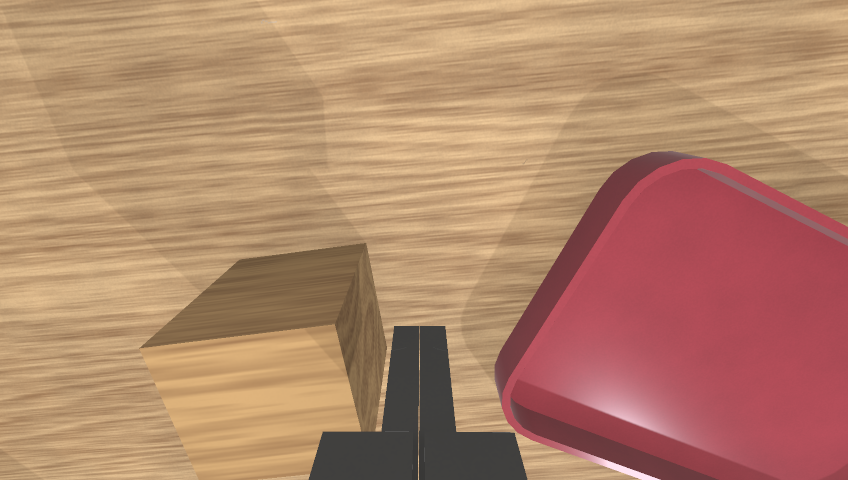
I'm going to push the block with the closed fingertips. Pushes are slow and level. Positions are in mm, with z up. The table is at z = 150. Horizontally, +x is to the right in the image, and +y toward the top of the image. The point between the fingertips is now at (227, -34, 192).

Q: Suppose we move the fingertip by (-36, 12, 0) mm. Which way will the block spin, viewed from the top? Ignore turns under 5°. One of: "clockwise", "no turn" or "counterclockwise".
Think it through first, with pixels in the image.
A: The push goes from (419, 357) to (293, 323).
In the image, it goes mostly left.
The center of mass is at (295, 347). Projected to the push's height, it's at (281, 374).
The push's line passes above the center of mass.
Pushing left, above the center of mass, turns it counterclockwise.
Answer: counterclockwise
